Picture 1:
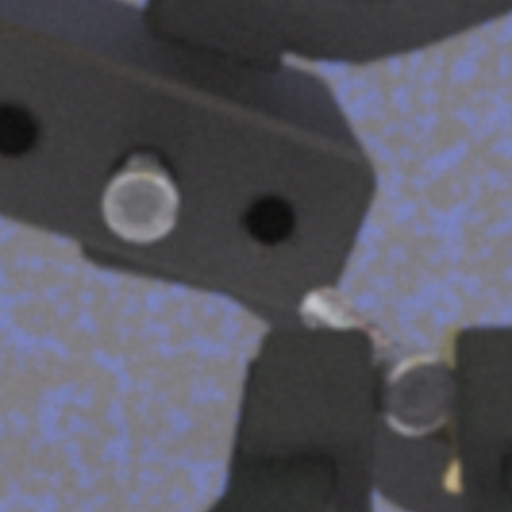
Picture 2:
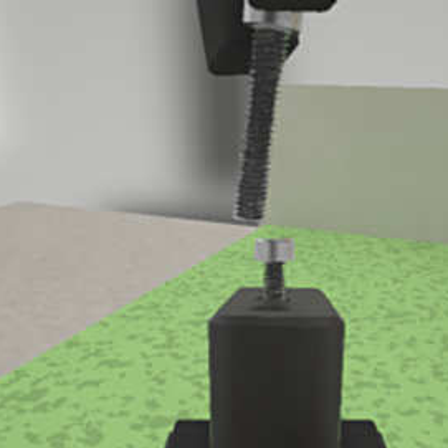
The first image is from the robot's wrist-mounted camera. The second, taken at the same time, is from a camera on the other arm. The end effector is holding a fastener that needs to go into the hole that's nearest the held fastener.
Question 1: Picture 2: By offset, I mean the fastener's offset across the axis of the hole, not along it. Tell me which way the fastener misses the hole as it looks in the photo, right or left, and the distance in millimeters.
Left, 3 millimeters

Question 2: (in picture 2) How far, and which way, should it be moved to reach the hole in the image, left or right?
3 mm right

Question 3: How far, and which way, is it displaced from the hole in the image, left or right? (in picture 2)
3 mm left

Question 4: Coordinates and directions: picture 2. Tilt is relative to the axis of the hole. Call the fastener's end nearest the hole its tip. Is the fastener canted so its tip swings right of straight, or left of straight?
Left

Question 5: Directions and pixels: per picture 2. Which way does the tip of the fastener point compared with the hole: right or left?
Left

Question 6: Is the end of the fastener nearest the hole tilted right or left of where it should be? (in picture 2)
left

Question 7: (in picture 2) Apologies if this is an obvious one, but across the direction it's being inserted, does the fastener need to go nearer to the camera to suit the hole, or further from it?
further

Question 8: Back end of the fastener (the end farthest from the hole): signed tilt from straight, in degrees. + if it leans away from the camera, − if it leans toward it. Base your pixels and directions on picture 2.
-11°
